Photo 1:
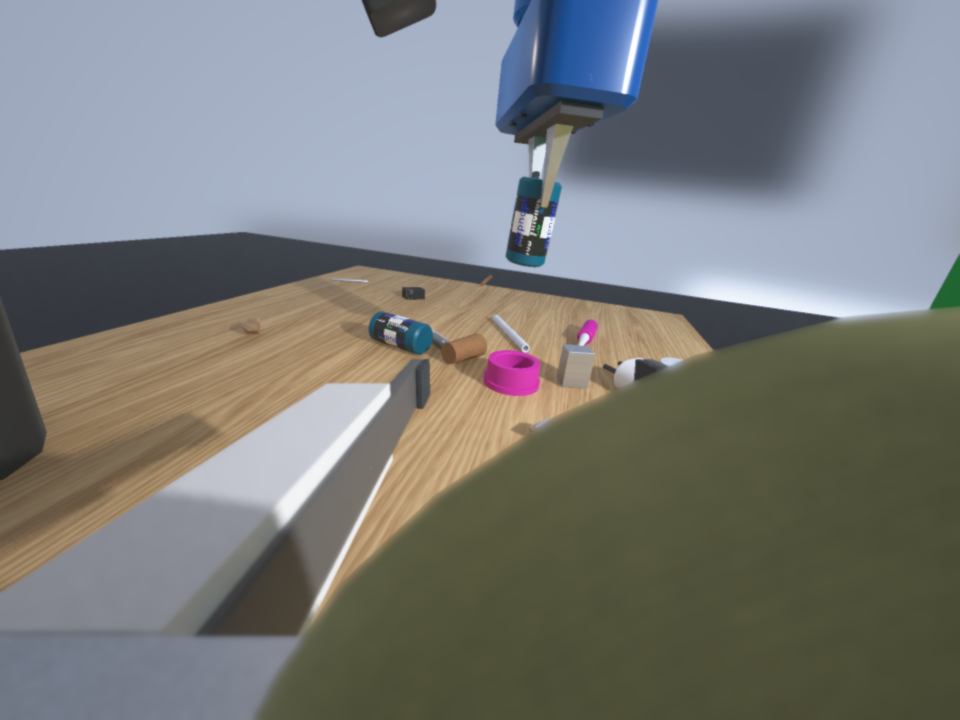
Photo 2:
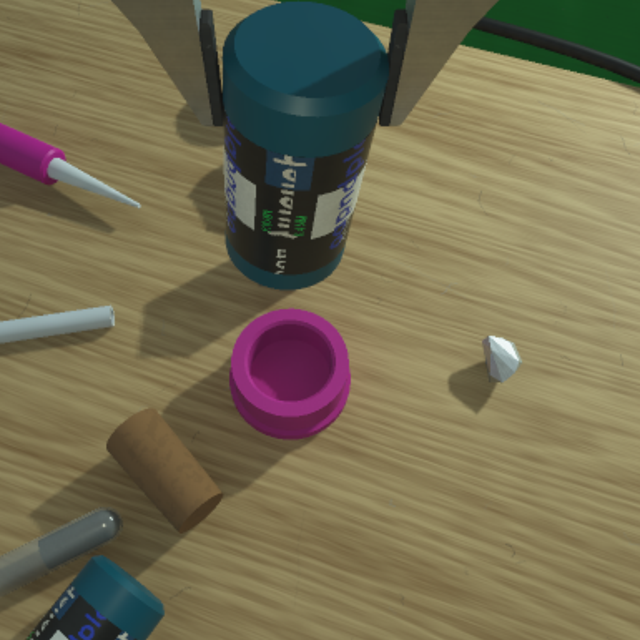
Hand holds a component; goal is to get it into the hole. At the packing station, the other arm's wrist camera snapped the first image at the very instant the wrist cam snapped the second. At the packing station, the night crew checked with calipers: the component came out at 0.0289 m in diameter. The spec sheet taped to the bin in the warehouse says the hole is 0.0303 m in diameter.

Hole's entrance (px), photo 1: (514, 359)
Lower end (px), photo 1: (524, 262)
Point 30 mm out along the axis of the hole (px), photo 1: (519, 324)
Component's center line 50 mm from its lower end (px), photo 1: (539, 188)
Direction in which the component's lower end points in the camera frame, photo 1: [-0.15, 0.88, 0.45]
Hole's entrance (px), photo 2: (290, 360)
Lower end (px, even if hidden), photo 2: (284, 245)
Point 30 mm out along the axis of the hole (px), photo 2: (290, 321)
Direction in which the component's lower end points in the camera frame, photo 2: [-0.08, 0.49, 0.87]
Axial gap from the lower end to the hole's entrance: 76 mm
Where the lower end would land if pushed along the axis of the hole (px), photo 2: (285, 367)
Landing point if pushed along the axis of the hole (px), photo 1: (510, 358)
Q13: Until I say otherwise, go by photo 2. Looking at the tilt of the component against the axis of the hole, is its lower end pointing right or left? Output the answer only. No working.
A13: Left
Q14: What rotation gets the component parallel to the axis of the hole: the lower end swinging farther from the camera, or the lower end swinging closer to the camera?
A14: Farther
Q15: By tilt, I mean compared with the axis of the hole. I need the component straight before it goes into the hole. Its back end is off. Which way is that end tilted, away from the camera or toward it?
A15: Away from the camera.
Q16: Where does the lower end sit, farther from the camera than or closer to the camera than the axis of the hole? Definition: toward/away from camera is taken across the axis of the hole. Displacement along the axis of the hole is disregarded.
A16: Closer
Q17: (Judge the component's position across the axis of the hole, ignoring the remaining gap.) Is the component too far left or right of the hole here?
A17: left
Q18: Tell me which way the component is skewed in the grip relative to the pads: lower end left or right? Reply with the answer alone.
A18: Left
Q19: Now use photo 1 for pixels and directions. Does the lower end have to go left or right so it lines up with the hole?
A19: Right
